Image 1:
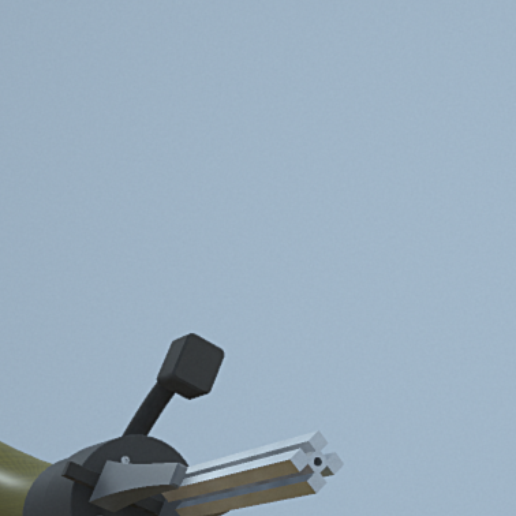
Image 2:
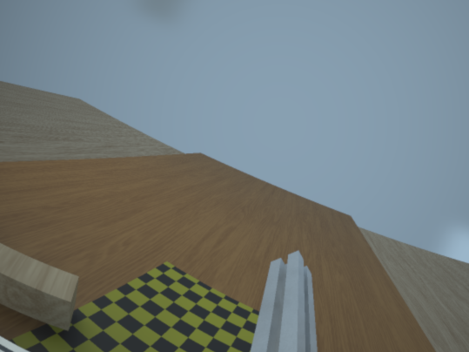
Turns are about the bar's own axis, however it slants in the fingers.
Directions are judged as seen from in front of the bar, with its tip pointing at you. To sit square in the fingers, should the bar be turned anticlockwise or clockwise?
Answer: anticlockwise
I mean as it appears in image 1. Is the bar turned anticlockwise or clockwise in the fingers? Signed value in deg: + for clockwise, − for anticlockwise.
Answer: +26
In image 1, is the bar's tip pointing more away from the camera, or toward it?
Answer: toward
